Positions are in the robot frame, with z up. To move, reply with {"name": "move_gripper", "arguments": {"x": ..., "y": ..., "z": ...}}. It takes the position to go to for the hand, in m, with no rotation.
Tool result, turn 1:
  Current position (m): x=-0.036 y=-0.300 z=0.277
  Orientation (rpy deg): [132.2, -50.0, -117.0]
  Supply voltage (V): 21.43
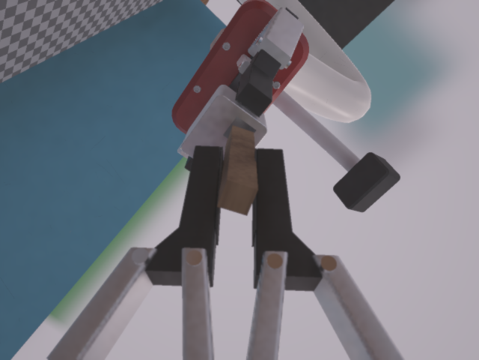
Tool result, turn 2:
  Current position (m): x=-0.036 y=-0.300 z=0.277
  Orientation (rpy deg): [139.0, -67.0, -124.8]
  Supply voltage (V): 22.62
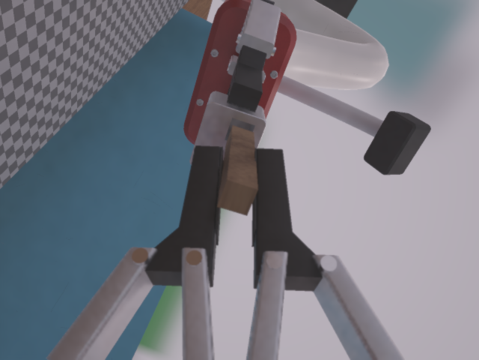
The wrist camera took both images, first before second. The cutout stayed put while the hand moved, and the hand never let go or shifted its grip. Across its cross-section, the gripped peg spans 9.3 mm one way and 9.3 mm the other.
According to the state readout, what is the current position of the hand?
x=-0.036 y=-0.300 z=0.277
